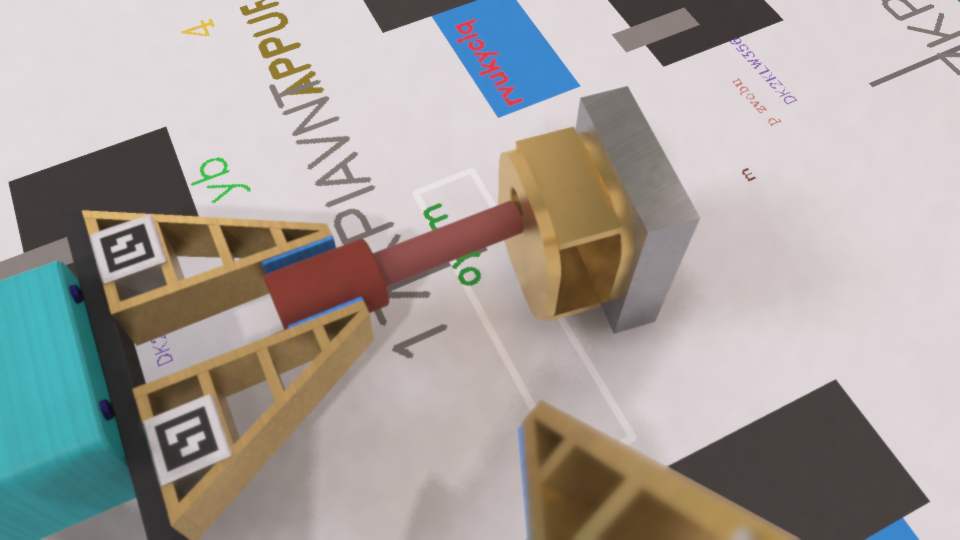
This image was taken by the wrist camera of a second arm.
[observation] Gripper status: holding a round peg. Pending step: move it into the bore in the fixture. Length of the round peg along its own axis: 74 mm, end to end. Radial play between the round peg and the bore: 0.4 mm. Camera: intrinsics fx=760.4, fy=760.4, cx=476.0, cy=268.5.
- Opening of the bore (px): (516, 206)
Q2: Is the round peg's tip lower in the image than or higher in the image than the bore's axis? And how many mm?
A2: Lower, 3 mm
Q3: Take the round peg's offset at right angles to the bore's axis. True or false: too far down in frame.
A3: True
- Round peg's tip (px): (515, 217)
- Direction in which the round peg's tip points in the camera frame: [0.90, -0.36, 0.26]
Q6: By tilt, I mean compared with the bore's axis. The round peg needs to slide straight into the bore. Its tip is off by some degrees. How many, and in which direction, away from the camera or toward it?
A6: 7 degrees, away from the camera.
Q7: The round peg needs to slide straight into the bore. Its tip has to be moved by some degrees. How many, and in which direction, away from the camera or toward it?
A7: 7 degrees, toward the camera.
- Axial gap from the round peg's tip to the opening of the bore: 1 mm
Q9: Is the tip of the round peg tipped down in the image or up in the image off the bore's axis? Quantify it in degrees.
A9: Up, 6°
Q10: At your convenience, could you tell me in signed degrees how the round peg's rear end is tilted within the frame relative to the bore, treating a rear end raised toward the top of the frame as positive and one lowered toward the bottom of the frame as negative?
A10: -6°
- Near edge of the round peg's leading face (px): (521, 215)
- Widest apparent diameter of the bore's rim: 37 px
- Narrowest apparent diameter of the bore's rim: 8 px
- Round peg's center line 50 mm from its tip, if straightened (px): (352, 260)
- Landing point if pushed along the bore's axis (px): (518, 216)
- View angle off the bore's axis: 78°
